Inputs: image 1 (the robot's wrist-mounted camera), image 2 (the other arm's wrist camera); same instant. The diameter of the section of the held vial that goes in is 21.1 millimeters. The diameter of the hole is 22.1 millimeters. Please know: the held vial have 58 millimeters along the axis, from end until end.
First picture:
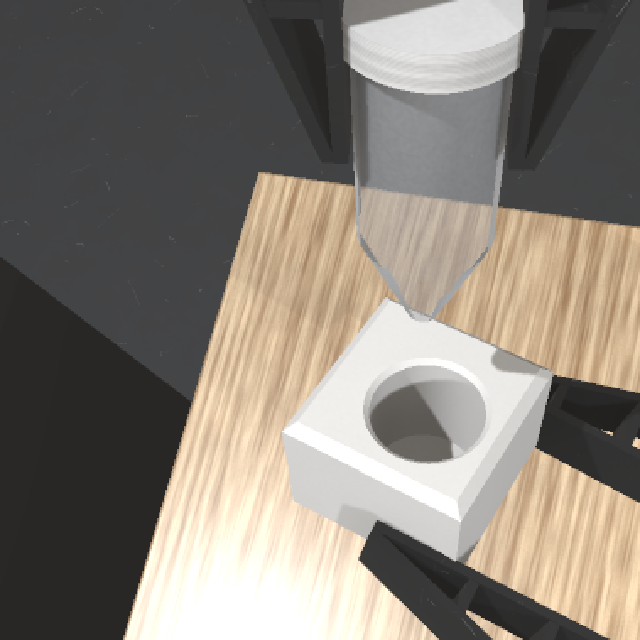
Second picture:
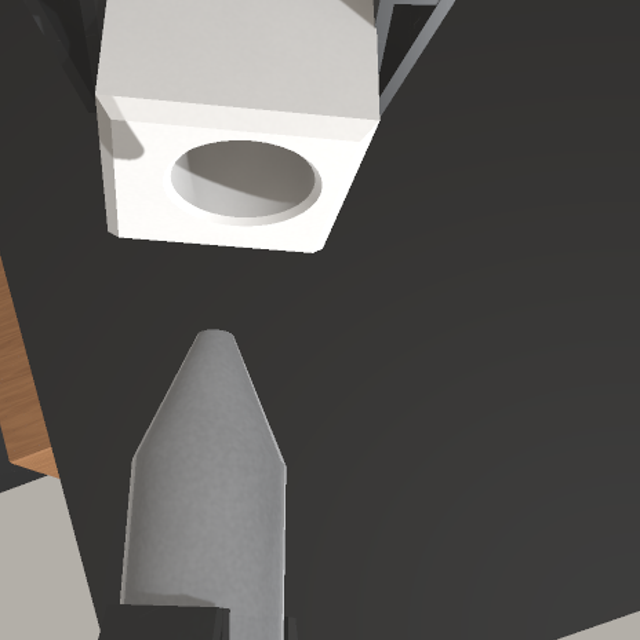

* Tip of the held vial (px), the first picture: (422,309)
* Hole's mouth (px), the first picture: (427,408)
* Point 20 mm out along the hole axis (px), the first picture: (431,341)
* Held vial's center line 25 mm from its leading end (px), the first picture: (427,197)
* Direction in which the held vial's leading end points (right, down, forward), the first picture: [-0.02, 0.53, 0.85]
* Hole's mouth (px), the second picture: (242,187)
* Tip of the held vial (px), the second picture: (215,336)
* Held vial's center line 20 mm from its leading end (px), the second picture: (208,472)
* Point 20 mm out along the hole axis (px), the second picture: (237,307)
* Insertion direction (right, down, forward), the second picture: [0.04, -0.93, 0.36]
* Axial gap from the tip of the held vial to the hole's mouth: 23 mm
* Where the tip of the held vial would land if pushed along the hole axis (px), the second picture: (222,197)
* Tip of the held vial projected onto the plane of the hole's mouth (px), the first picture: (419,391)
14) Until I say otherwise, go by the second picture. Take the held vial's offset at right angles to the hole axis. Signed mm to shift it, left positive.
-3 mm
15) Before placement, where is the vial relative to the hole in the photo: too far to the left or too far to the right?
It's too far to the left.
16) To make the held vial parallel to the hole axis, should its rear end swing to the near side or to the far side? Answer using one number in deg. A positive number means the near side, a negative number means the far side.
+0.3
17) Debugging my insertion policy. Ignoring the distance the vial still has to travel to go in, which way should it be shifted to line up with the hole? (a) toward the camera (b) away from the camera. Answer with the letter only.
a
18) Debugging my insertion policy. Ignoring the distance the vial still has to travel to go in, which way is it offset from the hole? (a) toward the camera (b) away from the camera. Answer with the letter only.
b
